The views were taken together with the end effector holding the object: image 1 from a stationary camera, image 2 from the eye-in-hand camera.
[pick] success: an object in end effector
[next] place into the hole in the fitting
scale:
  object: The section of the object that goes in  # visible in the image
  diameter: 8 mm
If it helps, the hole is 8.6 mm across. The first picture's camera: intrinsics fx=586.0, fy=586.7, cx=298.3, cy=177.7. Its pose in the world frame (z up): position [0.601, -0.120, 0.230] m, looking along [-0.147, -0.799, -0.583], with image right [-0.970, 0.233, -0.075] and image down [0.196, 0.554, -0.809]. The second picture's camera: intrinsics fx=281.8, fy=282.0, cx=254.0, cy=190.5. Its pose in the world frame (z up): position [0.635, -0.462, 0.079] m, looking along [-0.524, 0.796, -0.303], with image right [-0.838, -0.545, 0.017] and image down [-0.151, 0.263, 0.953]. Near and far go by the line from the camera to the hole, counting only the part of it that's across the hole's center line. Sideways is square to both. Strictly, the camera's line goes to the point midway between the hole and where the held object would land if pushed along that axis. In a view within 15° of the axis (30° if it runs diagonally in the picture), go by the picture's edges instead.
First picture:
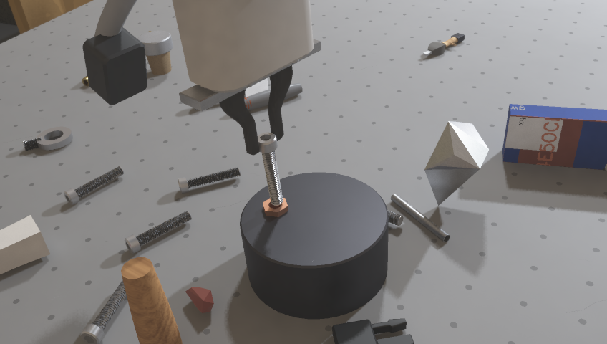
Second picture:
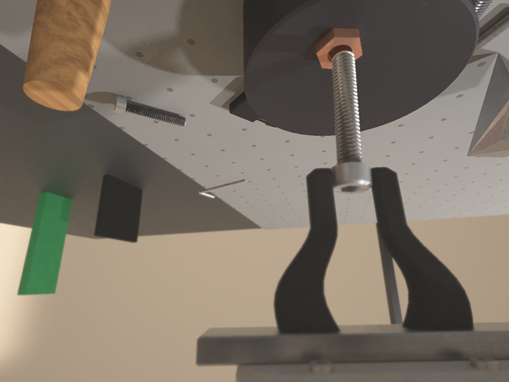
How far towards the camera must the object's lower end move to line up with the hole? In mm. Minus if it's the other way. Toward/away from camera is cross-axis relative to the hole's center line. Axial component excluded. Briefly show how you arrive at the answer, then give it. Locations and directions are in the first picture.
The first picture: leading end at (277, 201), hole at (275, 204)
The second picture: leading end at (343, 58), hole at (339, 54)
Let g be the gap along the axis, d the offset away from the first picture's camera, and s the offset to the right in the first picture
s ≈ 1.4 mm
In the first picture it looks 1.3 mm out along the axis: 0.79 g + 0.61 d = 1.3
In the second picture it looks 1.7 mm out along the axis: 0.75 g - 0.31 d + 0.58 s = 1.7
Solving: g = 1.3 mm, d = 0.4 mm
=> 0.4

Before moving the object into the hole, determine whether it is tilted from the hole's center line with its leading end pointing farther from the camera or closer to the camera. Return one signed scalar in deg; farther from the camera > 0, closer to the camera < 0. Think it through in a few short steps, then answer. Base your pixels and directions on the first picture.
Leading end at (277, 201)
30 mm back along its center line: (270, 164)
If it were straight, that would be at (272, 162)
The difference has a component of 1.3 px closer to the camera
At about 0.93 px/mm, that's 1.3 / 0.93 = 1.4 mm
Its back end leans asin(1.4 / 30) = 3° that way, so its leading end points farther from the camera
=> 3

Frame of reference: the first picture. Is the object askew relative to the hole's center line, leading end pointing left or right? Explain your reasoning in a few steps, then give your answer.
Leading end at (277, 201)
30 mm back along its center line: (270, 164)
If it were straight, that would be at (272, 162)
The difference has a component of 2.0 px left
At about 1.67 px/mm, that's 2.0 / 1.67 = 1.2 mm
Its back end leans asin(1.2 / 30) = 2° that way, so its leading end points right
=> Right
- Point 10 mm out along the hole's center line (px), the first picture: (273, 191)
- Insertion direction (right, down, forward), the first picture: [0.08, 0.81, 0.58]
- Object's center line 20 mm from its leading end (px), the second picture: (345, 106)
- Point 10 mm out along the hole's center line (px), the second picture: (342, 77)
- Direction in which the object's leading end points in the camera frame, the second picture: [0.04, -0.95, 0.29]
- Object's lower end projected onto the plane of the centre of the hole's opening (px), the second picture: (342, 55)
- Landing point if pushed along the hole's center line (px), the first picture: (277, 203)
